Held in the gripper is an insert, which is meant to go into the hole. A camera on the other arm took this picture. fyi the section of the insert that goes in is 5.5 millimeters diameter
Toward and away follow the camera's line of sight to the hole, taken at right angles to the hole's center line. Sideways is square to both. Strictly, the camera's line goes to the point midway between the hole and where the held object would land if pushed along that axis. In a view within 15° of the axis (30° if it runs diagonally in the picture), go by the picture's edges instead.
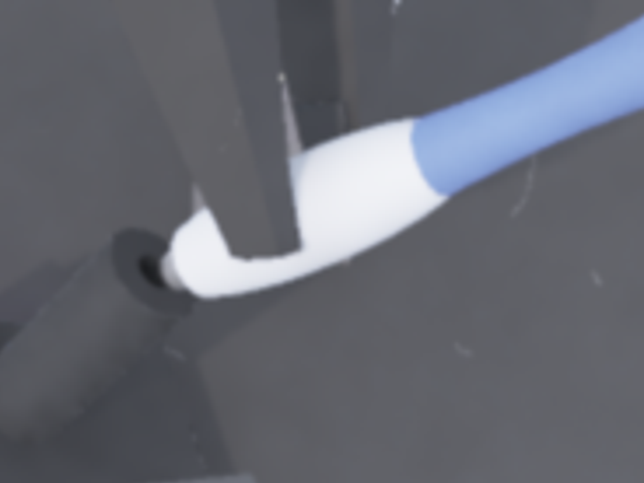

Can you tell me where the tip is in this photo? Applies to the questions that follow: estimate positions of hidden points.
(174, 272)
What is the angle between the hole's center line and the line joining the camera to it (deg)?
52°
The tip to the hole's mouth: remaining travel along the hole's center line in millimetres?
2.8 mm
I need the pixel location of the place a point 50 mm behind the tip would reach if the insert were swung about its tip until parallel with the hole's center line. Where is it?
(401, 53)
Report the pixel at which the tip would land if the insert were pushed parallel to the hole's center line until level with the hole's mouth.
(163, 282)
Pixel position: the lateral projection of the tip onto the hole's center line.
(165, 261)
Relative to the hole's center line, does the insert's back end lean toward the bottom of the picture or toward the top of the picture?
down
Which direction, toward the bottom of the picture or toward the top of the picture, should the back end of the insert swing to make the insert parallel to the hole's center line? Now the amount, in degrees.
up, 15°
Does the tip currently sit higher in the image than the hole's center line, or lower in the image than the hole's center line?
lower
